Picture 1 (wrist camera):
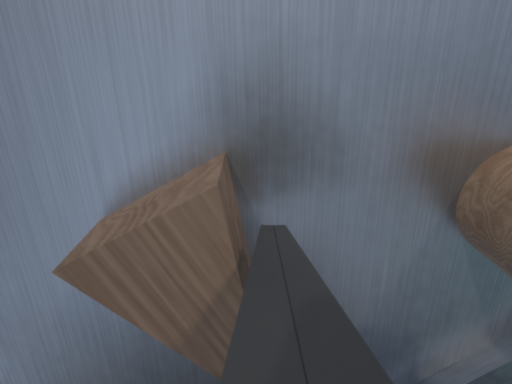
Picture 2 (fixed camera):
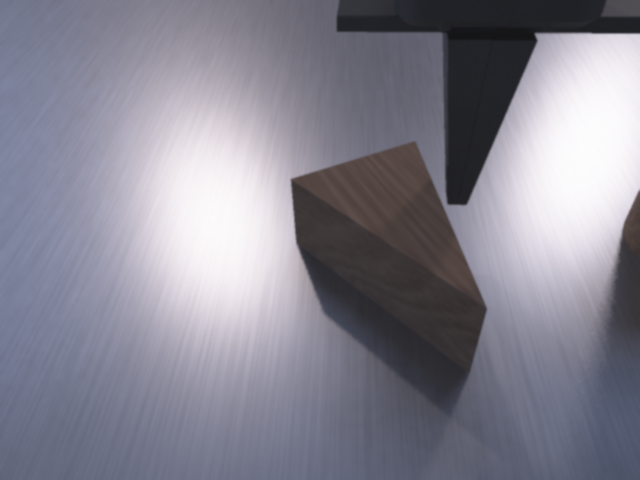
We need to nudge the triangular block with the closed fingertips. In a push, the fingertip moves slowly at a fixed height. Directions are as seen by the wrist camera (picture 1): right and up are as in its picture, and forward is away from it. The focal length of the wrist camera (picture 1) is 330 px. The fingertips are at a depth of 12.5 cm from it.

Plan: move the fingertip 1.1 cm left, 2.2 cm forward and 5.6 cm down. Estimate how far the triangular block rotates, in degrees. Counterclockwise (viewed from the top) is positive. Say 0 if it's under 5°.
-14
